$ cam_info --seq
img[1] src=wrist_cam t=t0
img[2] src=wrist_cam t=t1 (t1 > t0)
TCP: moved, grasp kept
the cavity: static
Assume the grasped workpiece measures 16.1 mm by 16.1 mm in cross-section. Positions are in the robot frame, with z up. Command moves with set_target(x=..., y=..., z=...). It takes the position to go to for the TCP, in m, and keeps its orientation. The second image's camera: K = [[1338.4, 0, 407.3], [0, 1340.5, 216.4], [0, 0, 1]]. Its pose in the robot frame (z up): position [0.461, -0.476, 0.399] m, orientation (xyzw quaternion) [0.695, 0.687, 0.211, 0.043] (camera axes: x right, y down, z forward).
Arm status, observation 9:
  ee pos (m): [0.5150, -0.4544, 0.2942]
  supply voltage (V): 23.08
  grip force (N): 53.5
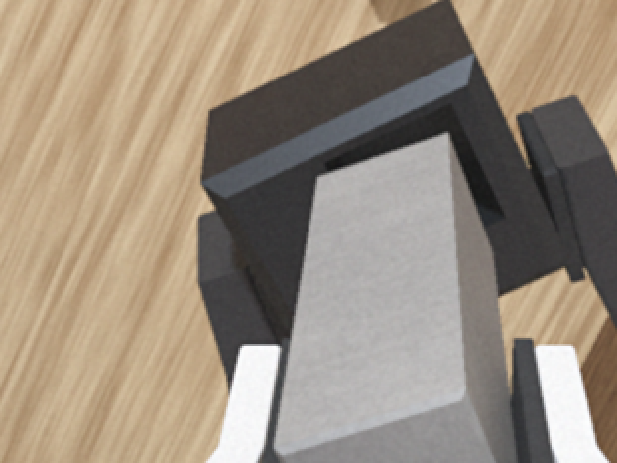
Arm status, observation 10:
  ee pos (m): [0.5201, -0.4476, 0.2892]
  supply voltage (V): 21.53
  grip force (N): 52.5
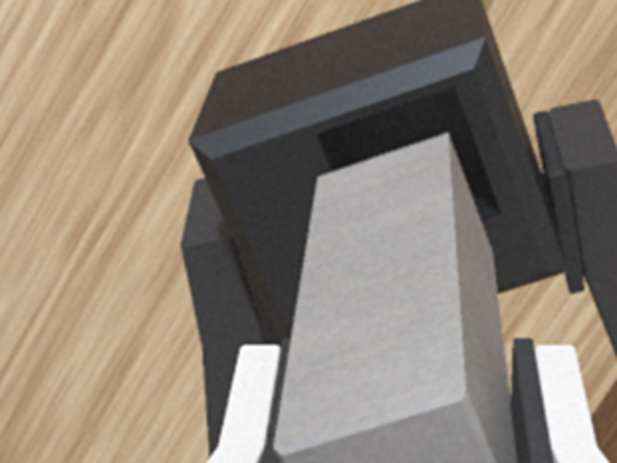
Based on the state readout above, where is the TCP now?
[0.5201, -0.4476, 0.2892]
